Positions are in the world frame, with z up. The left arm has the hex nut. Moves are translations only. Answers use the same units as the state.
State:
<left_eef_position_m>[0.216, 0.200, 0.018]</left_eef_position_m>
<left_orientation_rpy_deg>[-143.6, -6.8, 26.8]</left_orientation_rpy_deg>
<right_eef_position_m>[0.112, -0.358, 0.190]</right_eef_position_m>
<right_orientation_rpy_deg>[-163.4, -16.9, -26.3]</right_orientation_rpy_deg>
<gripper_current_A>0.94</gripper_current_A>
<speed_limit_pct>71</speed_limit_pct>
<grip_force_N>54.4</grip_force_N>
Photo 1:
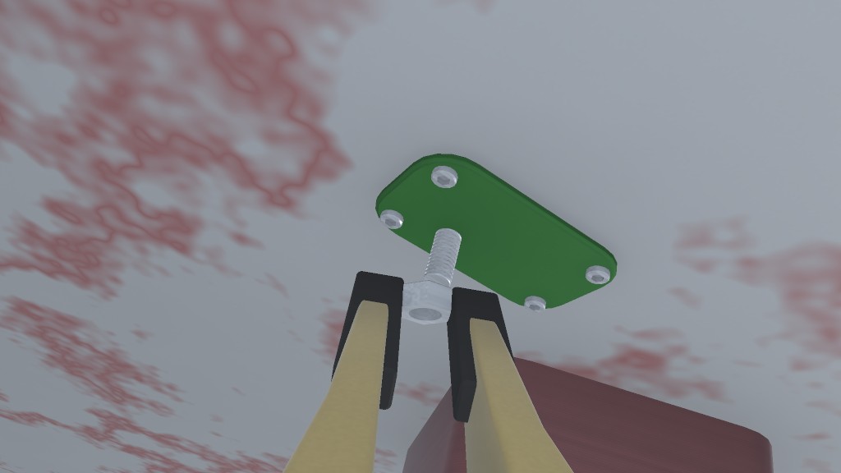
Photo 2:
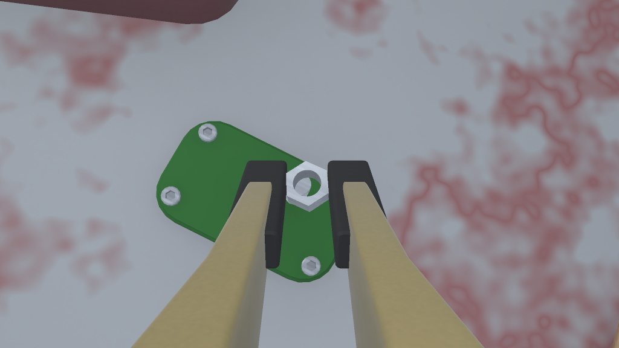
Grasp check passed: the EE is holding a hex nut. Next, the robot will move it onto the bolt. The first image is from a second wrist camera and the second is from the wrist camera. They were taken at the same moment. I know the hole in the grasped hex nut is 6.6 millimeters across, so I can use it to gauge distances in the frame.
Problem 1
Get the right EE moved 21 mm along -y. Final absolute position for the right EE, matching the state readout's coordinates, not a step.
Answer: [0.112, -0.379, 0.190]
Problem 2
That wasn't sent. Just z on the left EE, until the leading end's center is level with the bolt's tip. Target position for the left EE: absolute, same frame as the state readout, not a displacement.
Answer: [0.216, 0.200, 0.014]
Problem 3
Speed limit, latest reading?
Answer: 71%
